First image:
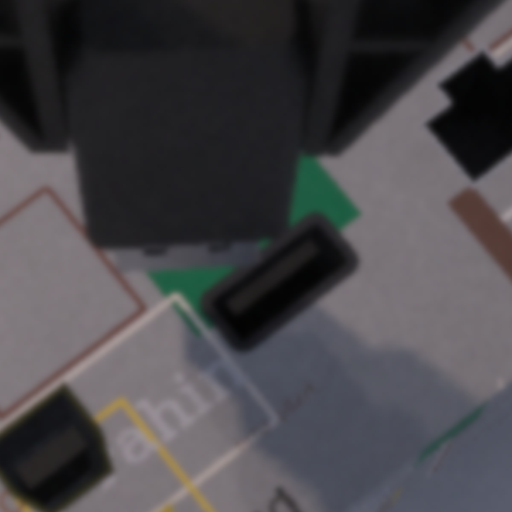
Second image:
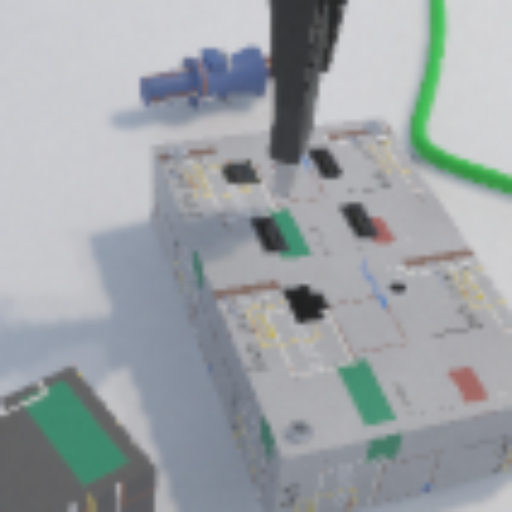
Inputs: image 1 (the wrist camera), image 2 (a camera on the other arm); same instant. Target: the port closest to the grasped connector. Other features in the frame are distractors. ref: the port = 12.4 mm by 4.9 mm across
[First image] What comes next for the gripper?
Twist the grasped connector 34° anticlockwise, as seen from its rear end. Move the grasped connector 8.5 mm to the right. Then slide it straight in.
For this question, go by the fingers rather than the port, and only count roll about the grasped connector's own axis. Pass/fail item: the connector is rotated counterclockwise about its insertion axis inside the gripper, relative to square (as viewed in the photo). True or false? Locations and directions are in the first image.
True
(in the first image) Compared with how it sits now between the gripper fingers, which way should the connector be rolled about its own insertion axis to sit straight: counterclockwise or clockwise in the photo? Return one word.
clockwise
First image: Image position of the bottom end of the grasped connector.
[185, 244]
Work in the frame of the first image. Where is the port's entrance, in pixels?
[279, 282]
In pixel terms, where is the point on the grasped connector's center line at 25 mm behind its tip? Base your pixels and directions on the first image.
[185, 145]
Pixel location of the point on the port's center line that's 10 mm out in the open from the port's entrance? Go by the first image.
[284, 249]
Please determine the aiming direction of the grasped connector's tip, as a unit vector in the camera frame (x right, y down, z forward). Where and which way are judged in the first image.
[-0.03, 0.19, 0.98]
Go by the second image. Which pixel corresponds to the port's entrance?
[269, 234]
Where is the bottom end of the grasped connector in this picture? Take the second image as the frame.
[285, 183]
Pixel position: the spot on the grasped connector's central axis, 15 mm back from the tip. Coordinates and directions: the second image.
[291, 136]
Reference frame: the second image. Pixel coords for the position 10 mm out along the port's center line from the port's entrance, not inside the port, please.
[273, 204]
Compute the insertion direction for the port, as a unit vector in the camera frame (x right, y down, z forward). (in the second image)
[-0.10, 0.73, 0.68]
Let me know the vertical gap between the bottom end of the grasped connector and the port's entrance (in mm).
10.6
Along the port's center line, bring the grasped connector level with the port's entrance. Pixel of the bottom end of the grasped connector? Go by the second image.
[281, 215]
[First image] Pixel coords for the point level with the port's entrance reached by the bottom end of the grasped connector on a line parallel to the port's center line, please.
[185, 278]
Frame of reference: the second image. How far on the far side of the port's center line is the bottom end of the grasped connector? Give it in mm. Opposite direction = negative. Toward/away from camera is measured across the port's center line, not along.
8.1
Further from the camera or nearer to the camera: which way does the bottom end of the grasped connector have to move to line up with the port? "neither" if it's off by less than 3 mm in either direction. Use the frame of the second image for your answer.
nearer
